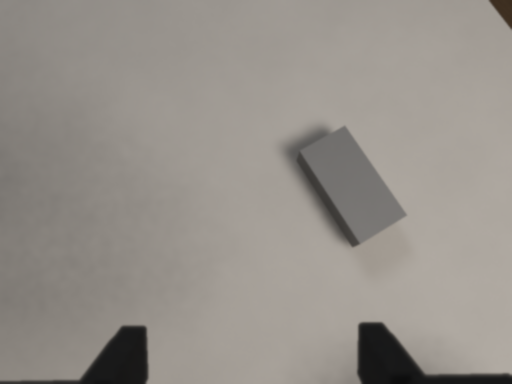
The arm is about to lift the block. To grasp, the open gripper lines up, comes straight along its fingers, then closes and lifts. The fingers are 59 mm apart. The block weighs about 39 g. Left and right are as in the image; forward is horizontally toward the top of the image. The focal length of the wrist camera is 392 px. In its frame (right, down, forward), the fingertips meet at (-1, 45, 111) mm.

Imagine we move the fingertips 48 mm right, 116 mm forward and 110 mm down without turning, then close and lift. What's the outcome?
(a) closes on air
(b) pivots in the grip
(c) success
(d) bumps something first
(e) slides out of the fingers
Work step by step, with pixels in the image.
Open fingertips: (282, 128) and (375, 127)
Their height above the table: 19 mm
Way in: clear.
The fingers overlap it by 2 mm from their tips.
They meet a corner or a slope.
That's too steep for friction to hold.
Answer: e

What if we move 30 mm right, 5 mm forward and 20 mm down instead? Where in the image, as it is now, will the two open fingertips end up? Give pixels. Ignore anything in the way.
(255, 327) and (430, 324)

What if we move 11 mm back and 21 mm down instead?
(162, 379) and (343, 376)

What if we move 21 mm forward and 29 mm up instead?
(121, 268) and (384, 265)

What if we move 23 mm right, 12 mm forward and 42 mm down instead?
(235, 304) and (384, 302)

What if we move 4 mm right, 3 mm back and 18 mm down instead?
(173, 353) and (355, 351)

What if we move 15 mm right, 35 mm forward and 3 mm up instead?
(205, 229) and (403, 226)
